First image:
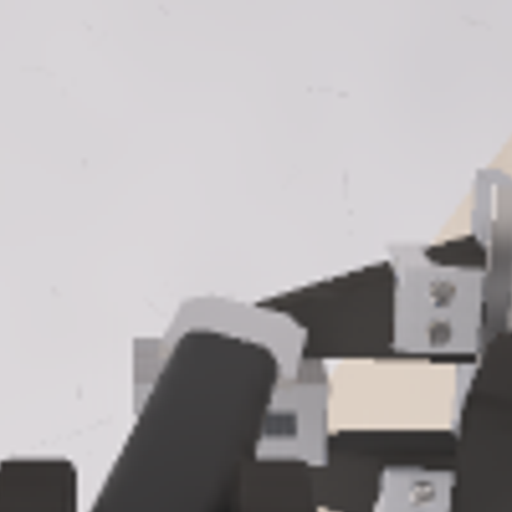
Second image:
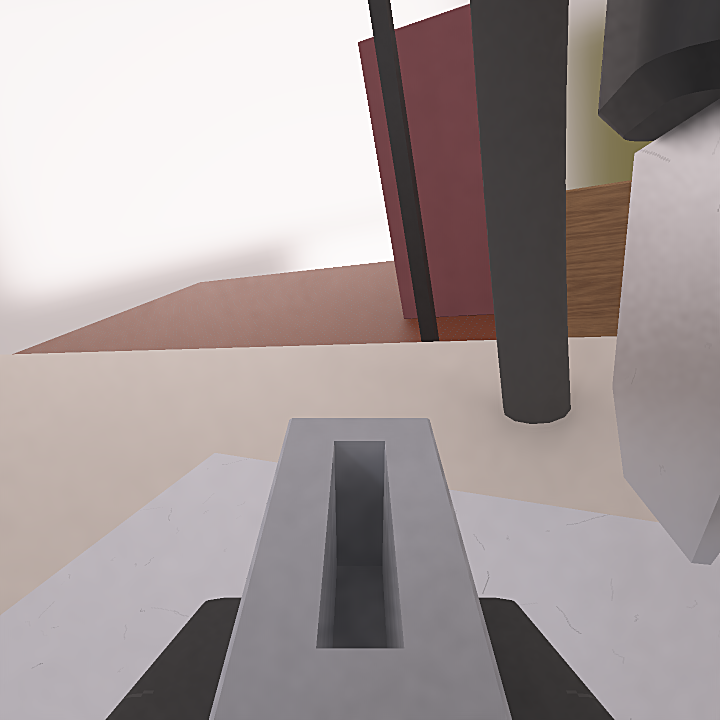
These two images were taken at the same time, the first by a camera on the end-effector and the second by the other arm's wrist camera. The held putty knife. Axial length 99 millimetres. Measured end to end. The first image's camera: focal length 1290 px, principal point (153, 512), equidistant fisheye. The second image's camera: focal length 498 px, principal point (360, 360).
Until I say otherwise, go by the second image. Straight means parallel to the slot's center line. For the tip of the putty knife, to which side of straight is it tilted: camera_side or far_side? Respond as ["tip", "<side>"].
["tip", "camera_side"]

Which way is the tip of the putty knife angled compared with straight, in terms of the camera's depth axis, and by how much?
Toward the camera, 11°

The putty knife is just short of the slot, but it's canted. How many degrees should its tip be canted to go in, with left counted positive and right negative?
+4°

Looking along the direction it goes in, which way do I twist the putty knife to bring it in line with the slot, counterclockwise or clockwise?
Twist it 11° counterclockwise.

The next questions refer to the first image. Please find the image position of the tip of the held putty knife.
(249, 307)

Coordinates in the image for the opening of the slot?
(230, 425)

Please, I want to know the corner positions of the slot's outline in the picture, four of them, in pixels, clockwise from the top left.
(162, 411), (298, 411), (296, 439), (162, 438)

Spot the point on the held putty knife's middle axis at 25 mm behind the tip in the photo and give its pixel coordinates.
(229, 356)

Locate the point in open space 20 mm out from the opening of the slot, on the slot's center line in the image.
(236, 471)

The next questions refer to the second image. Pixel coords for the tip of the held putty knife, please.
(659, 513)

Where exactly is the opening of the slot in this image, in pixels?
(359, 516)

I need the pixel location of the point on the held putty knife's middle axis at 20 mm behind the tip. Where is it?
(689, 265)

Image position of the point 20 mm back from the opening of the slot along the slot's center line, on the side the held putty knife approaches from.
(359, 297)

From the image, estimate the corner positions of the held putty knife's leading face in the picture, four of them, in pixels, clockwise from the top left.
(623, 477), (637, 478), (710, 564), (691, 563)

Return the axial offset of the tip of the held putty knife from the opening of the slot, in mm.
2

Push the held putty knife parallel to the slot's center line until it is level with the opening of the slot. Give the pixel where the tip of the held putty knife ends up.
(653, 537)

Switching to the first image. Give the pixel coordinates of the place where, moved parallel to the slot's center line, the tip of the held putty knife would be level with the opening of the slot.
(248, 303)
